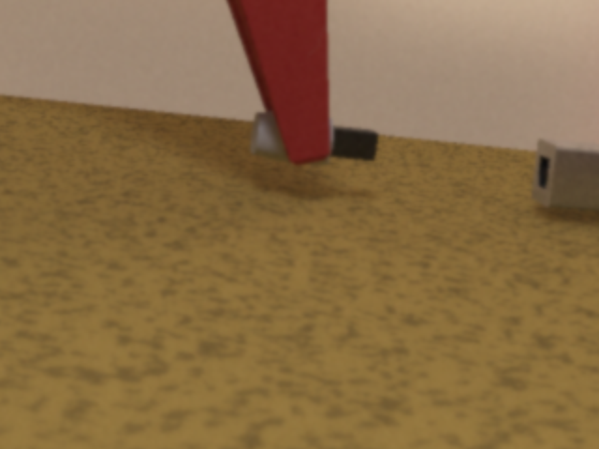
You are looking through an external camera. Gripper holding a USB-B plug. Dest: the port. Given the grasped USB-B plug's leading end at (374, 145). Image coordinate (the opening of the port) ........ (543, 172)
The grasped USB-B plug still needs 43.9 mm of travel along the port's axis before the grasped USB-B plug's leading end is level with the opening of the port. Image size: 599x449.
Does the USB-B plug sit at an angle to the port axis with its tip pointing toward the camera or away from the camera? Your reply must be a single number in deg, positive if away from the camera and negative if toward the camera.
1

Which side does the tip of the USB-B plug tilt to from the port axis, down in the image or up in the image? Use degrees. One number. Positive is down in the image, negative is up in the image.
1

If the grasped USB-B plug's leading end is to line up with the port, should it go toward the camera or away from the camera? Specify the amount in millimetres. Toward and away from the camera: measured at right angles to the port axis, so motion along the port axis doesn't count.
3.6 mm toward

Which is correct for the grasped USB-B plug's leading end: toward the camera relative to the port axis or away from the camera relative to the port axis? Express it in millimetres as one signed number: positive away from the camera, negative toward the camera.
3.6

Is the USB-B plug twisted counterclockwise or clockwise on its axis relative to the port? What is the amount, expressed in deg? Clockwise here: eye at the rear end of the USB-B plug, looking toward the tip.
Unclear from this view: probably between 4° clockwise and 24° counterclockwise. A closer look or another angle would help.

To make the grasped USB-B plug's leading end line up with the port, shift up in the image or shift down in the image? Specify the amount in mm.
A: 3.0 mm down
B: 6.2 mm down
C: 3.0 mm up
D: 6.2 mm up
A

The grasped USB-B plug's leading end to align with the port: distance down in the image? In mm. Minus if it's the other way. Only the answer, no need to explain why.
3.0
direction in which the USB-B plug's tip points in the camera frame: [0.97, 0.11, 0.20]
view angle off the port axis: 73°
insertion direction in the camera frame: [0.98, 0.09, 0.19]
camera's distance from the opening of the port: 41.4 cm
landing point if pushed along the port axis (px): (540, 160)
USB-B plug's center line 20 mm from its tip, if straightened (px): (296, 139)
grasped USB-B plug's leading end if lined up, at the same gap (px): (376, 157)
